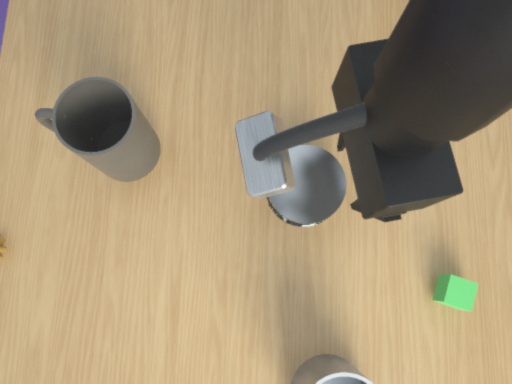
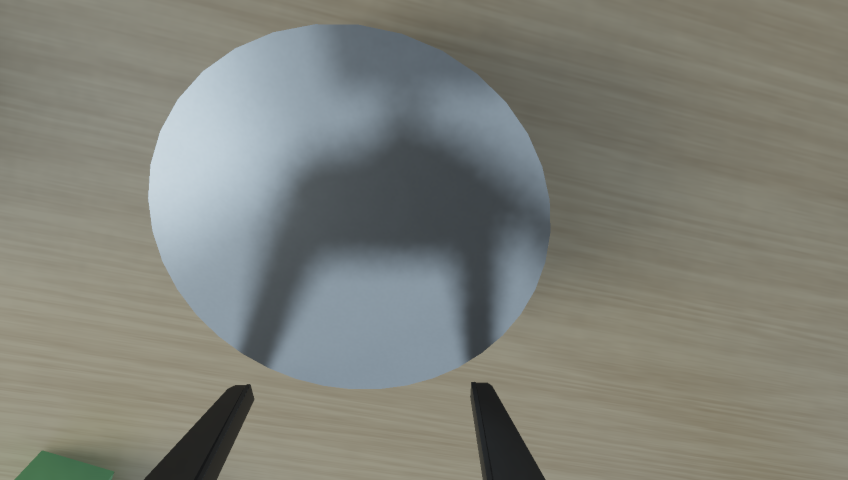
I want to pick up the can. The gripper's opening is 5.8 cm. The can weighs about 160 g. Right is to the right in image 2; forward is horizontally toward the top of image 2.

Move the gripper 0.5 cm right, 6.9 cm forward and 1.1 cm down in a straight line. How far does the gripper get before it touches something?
About 0.9 cm
